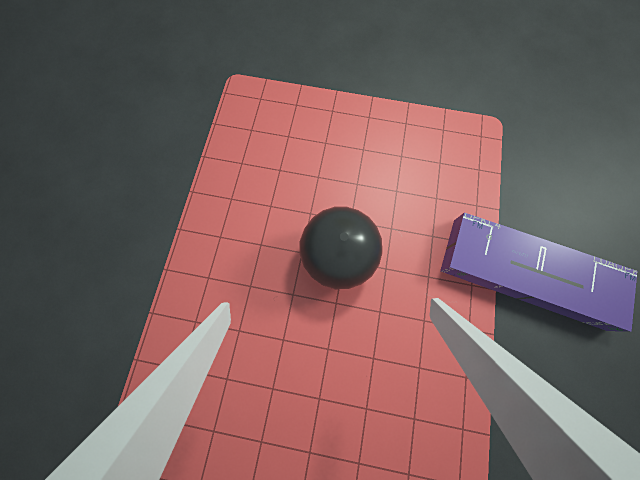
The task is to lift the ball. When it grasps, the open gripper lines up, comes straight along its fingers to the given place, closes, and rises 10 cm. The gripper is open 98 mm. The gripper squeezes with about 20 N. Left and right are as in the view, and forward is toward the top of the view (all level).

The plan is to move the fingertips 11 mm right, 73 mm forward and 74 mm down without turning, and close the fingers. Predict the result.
It slips out of the fingers as they lift.
